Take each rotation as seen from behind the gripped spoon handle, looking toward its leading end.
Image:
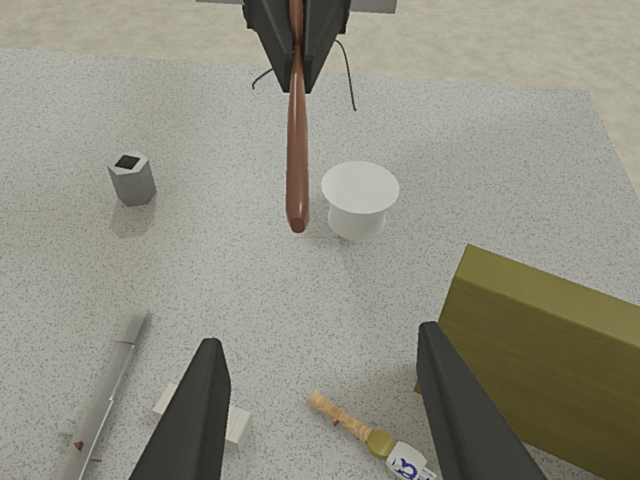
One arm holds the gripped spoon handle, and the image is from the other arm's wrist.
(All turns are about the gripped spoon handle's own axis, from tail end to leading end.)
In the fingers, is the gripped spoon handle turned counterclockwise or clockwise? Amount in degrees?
Clockwise, 9°
